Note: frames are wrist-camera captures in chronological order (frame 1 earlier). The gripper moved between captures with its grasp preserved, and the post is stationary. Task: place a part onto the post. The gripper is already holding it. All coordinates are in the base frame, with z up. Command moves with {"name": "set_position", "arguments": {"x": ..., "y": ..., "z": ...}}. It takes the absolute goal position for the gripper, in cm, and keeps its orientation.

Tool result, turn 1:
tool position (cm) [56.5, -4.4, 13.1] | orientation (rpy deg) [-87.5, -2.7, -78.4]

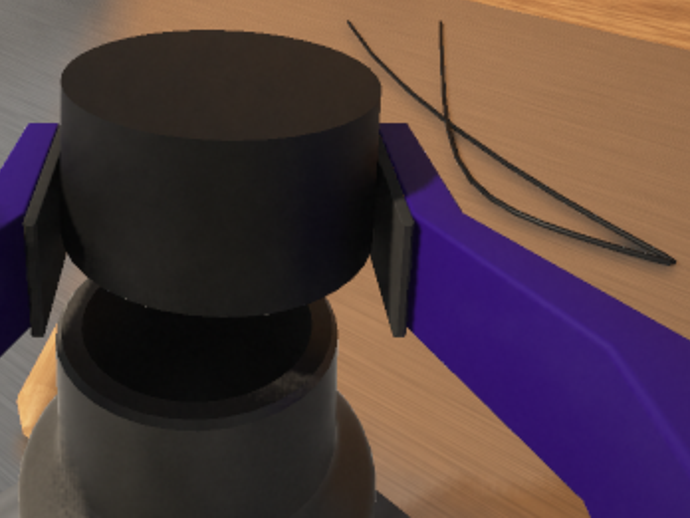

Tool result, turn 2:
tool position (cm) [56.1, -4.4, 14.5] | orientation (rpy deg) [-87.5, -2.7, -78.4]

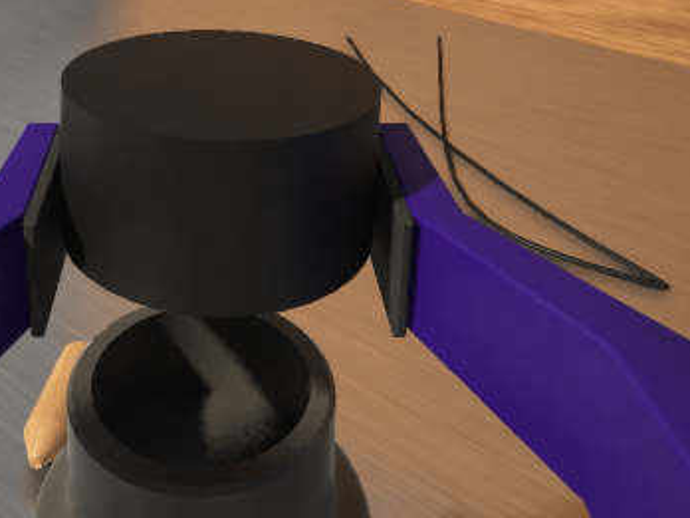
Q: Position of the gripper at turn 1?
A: [56.5, -4.4, 13.1]

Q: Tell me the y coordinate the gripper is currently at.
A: -4.4

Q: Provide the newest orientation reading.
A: [-87.5, -2.7, -78.4]

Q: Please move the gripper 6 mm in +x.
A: {"name": "set_position", "arguments": {"x": 56.7, "y": -4.4, "z": 14.5}}
